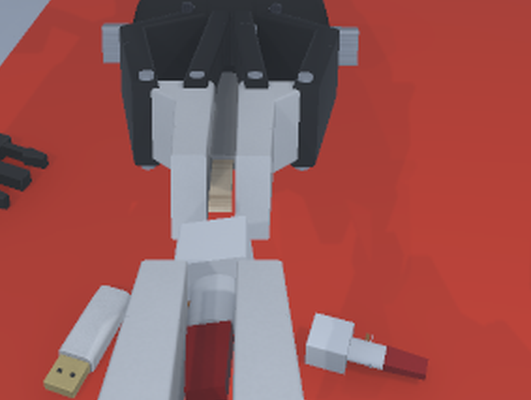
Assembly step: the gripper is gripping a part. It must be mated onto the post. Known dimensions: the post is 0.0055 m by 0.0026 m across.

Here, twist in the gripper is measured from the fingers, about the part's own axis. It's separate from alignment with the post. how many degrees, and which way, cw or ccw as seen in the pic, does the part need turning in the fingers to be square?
9° cw
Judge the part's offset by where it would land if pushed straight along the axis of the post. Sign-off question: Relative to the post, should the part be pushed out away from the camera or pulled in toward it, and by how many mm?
Out away from the camera, 1.9 mm
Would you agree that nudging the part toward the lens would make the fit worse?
Yes
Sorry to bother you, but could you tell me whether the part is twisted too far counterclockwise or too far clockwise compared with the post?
Counterclockwise
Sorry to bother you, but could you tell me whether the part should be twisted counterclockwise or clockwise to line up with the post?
Clockwise
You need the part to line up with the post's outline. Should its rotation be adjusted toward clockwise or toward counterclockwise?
It should be adjusted toward clockwise.
